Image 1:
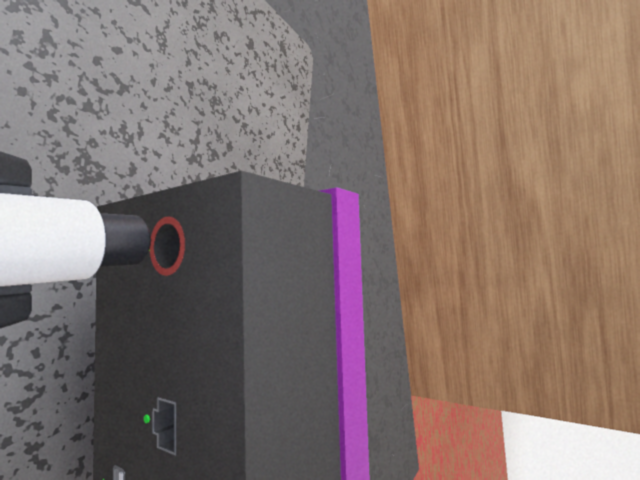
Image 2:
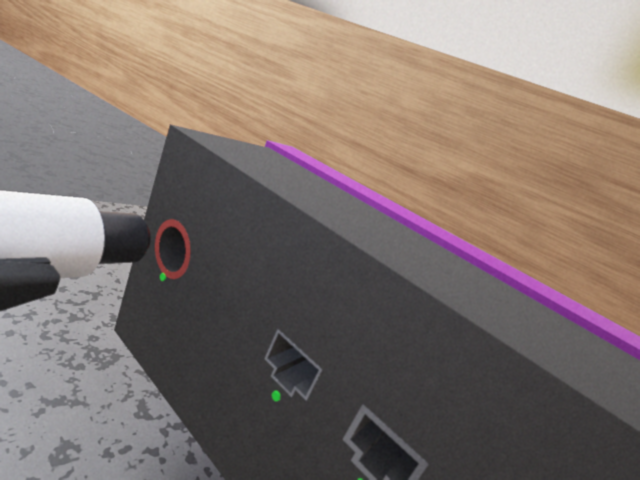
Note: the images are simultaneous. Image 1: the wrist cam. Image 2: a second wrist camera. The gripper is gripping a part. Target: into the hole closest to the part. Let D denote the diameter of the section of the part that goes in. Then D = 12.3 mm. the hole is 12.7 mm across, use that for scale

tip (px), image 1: (140, 239)

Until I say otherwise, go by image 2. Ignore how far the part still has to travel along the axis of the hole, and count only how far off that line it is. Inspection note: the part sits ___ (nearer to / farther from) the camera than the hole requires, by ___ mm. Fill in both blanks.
Nearer to, 0.9 mm

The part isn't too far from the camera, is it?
No, it isn't.

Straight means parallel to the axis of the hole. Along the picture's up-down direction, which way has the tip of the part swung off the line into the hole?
Downward

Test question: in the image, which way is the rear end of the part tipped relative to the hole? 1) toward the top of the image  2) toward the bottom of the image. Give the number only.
1
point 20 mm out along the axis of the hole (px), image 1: (89, 243)
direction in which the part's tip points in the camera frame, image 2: [0.51, 0.00, 0.86]
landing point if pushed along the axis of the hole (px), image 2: (173, 236)
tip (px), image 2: (139, 238)
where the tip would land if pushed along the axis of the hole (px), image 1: (173, 241)
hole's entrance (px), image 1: (166, 245)
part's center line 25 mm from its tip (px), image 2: (22, 237)
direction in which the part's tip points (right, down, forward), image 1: [0.51, 0.00, 0.86]
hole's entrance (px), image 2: (171, 249)
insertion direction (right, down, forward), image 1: [0.57, 0.05, 0.82]

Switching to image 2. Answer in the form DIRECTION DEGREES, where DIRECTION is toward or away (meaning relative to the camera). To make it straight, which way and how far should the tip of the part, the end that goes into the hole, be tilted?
toward 5

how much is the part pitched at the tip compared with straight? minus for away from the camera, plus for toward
-5°
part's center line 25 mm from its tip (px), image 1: (23, 239)

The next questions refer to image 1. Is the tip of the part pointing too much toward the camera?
No

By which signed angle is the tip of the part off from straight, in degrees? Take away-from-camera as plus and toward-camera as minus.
+4°
